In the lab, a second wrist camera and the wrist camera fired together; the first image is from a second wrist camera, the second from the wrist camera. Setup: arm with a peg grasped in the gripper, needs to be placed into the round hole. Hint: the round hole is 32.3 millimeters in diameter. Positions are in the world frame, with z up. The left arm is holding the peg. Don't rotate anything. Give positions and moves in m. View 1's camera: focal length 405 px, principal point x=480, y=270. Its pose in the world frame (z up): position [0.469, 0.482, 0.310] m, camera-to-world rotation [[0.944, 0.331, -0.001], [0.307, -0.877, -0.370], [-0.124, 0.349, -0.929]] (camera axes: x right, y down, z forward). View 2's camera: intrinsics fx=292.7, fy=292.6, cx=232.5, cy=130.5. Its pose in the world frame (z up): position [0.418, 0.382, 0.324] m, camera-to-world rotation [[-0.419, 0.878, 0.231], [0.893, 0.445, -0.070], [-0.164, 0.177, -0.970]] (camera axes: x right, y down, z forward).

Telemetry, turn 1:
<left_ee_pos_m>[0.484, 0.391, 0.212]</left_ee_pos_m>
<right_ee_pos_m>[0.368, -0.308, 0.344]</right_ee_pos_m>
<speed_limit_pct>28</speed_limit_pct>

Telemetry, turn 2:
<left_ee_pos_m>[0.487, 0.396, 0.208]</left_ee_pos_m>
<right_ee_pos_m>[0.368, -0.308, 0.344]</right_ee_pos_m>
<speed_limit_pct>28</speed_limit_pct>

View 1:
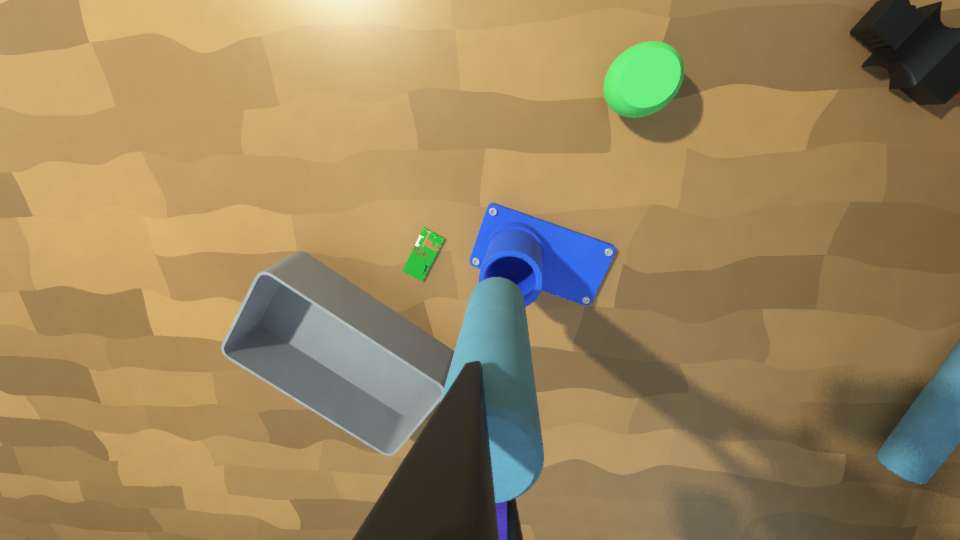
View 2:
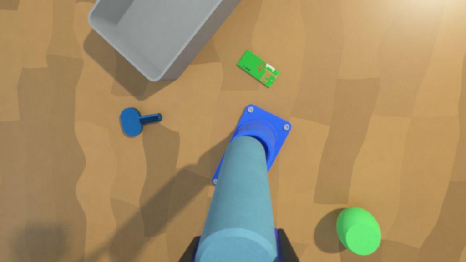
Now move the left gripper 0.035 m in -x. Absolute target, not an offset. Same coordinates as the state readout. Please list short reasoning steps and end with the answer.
Now at [0.487, 0.396, 0.208]
Move by [-0.035, 0.000, 0.000]
x: 0.487 - 0.035 = 0.452
y: 0.396 + 0.000 = 0.396
z: 0.208 + 0.000 = 0.208
Final answer: [0.452, 0.396, 0.208]

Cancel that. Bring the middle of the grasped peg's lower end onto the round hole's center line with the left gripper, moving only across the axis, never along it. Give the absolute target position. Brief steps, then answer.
Now at [0.487, 0.396, 0.208]
Move by [0.005, 0.004, 0.000]
x: 0.487 + 0.005 = 0.492
y: 0.396 + 0.004 = 0.400
z: 0.208 + 0.000 = 0.208
Final answer: [0.492, 0.400, 0.208]
